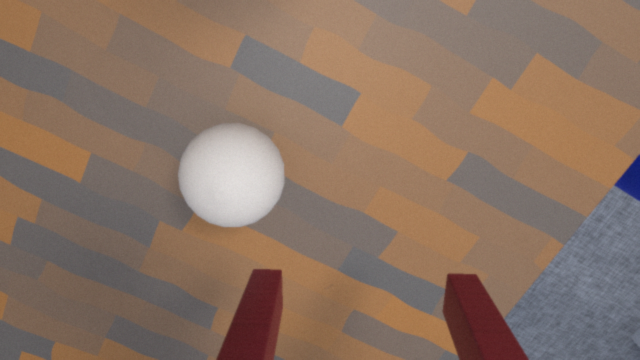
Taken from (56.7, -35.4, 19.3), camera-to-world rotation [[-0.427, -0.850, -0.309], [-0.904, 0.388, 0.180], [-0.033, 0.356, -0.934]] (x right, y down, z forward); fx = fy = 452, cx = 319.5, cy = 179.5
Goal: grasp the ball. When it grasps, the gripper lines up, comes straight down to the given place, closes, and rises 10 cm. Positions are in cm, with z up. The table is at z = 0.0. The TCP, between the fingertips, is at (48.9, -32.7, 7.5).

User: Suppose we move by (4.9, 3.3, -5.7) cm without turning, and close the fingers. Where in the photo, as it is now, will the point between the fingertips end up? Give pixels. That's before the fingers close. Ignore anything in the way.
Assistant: (232, 144)

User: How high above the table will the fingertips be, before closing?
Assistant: 1.8 cm

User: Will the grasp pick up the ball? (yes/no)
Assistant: yes
